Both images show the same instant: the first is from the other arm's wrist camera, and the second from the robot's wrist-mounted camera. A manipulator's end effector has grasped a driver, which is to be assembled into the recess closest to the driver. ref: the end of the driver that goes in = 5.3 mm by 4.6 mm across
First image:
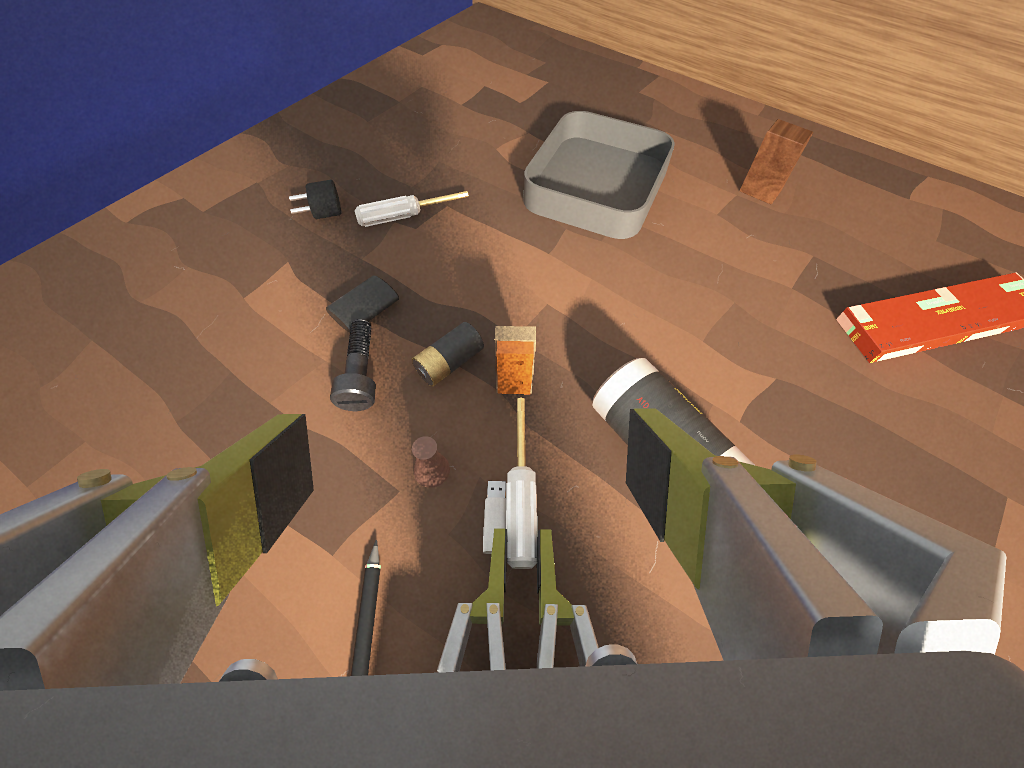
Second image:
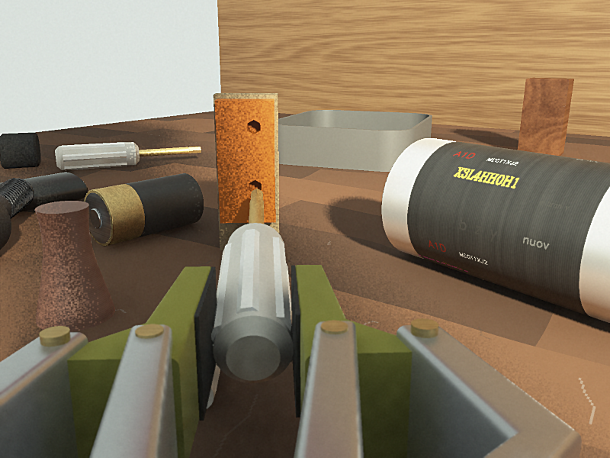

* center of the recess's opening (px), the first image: (519, 382)
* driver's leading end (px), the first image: (520, 398)
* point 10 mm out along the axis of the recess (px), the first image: (519, 395)
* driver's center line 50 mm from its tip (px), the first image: (521, 470)
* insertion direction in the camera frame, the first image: [0.02, -0.85, 0.53]
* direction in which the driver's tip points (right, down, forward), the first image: [0.00, -0.89, 0.45]
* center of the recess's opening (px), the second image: (255, 186)
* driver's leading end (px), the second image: (257, 194)
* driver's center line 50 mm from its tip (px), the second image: (255, 247)
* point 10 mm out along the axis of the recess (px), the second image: (254, 192)
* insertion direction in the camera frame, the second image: [-0.05, -0.30, 0.95]
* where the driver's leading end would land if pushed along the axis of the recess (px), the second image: (258, 187)
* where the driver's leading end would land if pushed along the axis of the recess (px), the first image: (521, 382)
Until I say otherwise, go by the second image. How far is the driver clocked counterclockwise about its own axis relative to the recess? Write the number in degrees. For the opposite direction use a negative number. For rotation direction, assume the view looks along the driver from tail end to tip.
+0.1
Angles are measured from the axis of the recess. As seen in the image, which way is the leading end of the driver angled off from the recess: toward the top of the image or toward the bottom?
top
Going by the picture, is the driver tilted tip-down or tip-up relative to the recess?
tip-up
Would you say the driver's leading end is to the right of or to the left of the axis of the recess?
right
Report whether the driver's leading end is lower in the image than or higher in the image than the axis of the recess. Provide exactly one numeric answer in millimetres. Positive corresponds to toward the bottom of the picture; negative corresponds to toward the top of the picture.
+0.1
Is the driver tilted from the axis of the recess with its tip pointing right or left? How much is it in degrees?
left, 1.2°
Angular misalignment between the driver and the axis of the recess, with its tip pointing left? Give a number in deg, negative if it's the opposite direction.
+1.2
